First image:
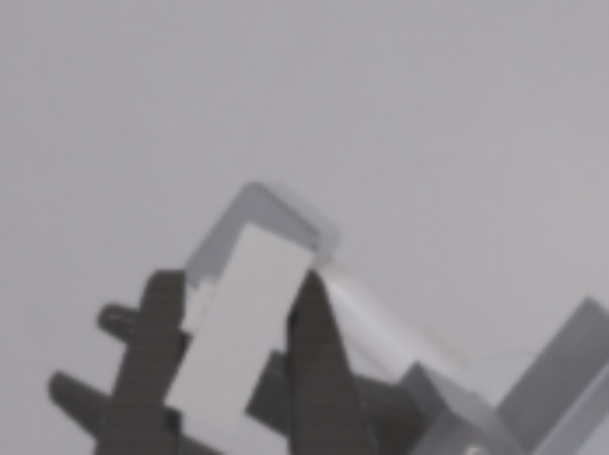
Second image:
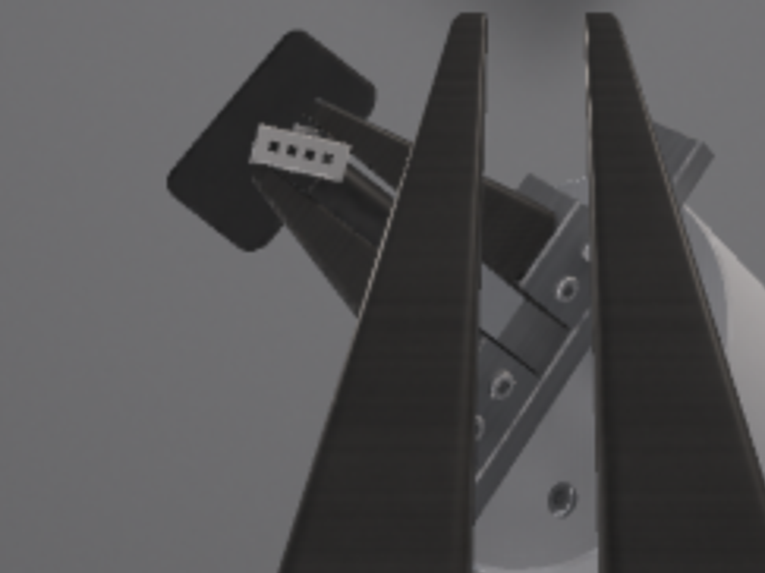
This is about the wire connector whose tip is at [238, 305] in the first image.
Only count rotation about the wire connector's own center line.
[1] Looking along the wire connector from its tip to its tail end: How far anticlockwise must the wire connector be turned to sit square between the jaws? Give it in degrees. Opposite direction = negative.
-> -24.5

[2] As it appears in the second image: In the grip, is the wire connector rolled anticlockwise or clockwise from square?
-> Anticlockwise

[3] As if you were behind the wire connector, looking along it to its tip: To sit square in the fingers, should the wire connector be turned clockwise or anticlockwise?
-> Anticlockwise
